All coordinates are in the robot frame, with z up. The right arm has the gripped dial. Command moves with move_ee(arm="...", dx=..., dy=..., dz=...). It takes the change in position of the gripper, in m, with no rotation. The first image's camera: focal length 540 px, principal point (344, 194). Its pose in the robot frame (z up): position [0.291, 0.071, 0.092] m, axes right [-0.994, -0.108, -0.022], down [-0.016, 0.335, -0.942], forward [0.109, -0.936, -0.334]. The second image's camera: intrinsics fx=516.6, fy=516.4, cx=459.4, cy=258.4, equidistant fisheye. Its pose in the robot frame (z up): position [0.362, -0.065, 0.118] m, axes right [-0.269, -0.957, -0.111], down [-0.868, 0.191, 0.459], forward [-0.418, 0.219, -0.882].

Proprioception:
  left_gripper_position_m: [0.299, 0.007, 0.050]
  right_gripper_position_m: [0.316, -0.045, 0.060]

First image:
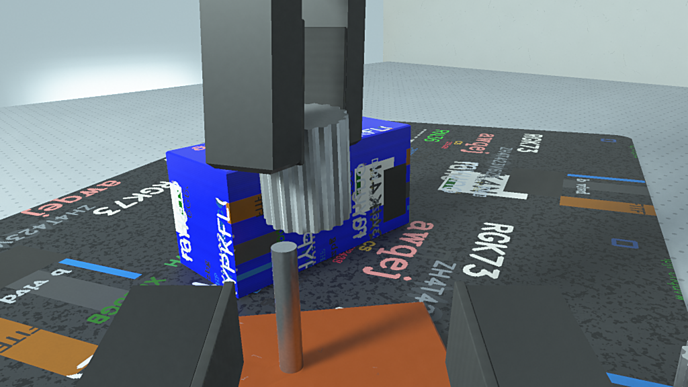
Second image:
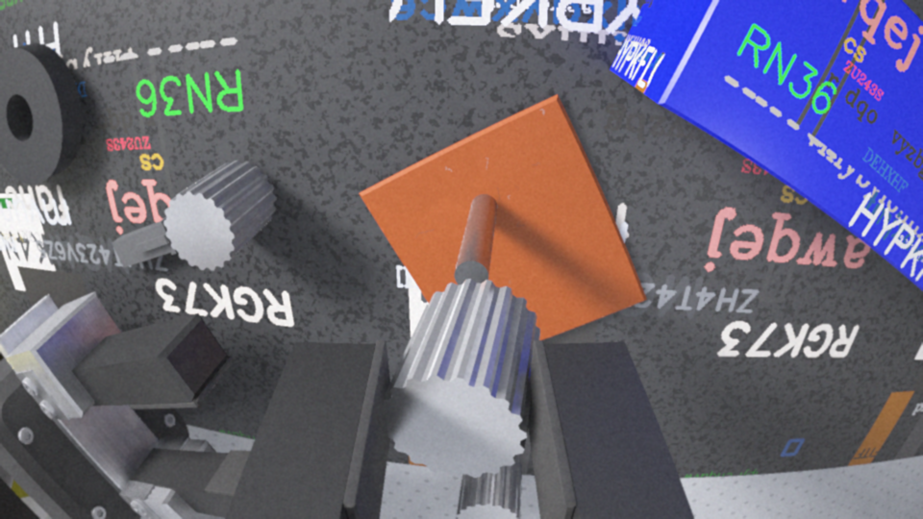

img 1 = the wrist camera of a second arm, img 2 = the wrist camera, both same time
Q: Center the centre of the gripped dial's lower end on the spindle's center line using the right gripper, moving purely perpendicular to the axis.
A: move_ee(arm="right", dx=0.006, dy=0.001, dz=0.000)
